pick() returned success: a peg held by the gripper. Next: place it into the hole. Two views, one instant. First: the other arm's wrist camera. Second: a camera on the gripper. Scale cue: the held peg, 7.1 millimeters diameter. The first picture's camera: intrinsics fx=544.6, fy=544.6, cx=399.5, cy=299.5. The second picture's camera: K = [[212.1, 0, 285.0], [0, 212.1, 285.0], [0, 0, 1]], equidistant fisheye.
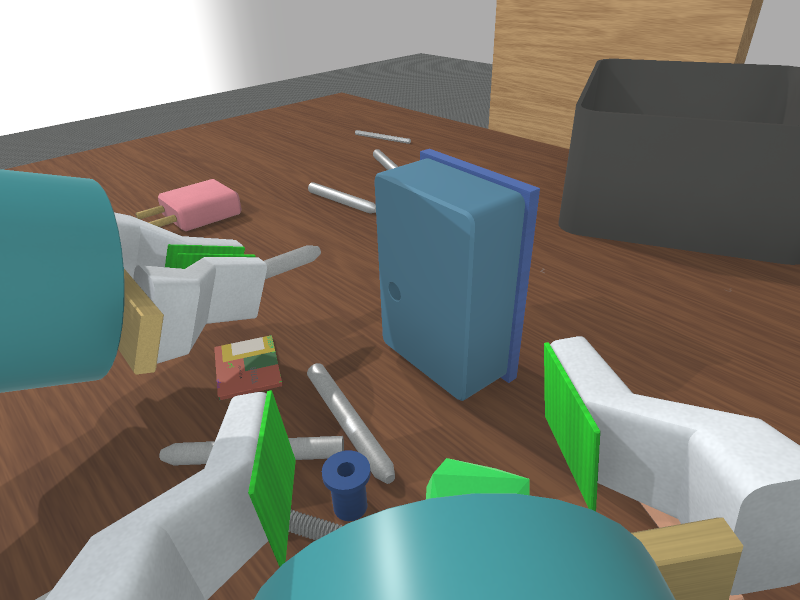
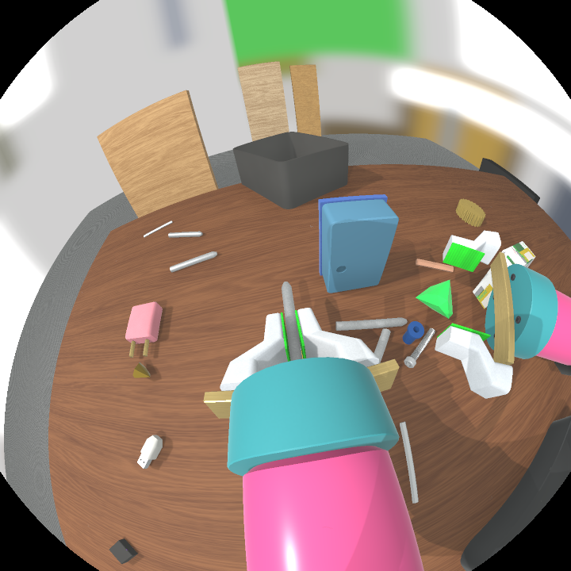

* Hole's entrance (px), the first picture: [394, 291]
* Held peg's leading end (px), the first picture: [318, 250]
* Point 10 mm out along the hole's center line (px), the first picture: [372, 301]
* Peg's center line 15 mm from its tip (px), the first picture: [287, 261]
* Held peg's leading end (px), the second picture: [285, 283]
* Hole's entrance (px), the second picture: [341, 269]
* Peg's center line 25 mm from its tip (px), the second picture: [289, 312]
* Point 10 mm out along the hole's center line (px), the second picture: [345, 279]
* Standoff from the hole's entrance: 0.007 m
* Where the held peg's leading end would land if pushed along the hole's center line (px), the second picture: [284, 275]
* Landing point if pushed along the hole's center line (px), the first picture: [332, 245]
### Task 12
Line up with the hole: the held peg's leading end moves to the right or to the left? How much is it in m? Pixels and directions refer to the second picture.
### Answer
0.042 m right
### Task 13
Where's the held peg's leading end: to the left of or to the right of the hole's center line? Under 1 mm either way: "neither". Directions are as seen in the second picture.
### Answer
Left
